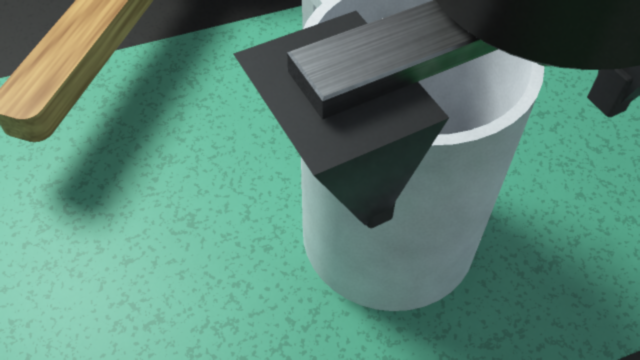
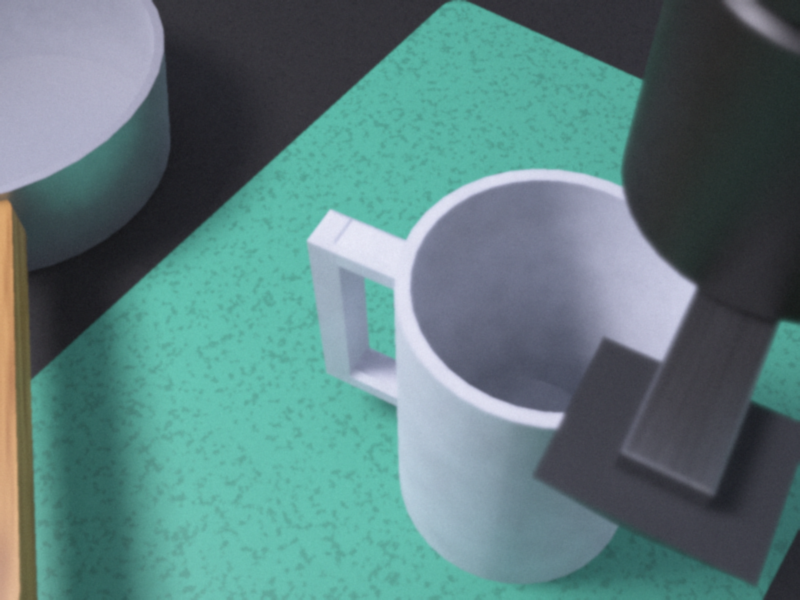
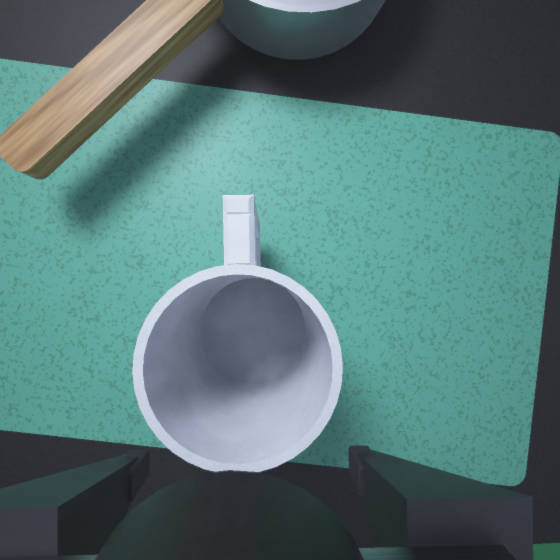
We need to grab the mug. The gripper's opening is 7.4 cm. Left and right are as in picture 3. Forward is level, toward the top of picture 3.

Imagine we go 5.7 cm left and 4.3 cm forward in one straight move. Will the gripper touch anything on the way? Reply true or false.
true
